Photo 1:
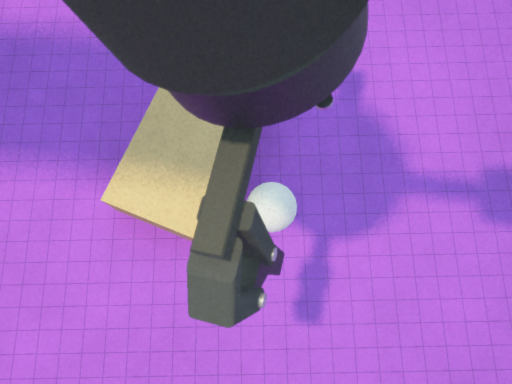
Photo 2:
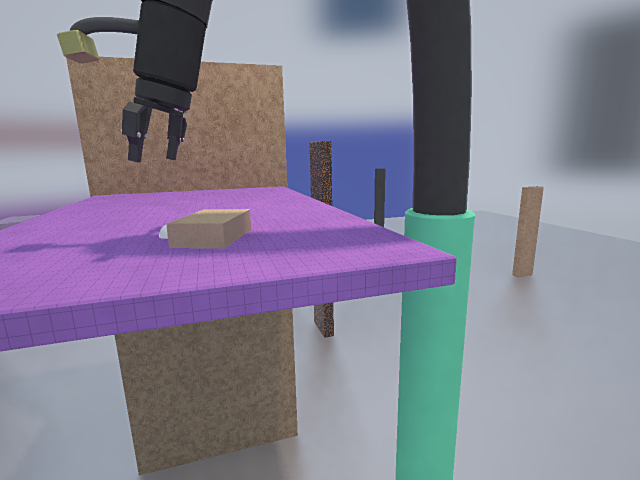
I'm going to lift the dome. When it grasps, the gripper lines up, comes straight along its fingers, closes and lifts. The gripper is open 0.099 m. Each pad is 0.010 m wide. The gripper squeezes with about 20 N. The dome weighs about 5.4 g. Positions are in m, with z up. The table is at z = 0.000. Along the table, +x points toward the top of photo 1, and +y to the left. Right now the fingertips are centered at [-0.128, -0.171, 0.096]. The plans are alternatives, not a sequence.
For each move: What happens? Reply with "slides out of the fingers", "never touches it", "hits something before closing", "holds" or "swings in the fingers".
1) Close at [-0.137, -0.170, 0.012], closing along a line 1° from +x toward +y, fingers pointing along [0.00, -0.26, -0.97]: slides out of the fingers
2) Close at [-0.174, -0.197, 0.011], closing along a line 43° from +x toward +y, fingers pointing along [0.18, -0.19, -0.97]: hits something before closing
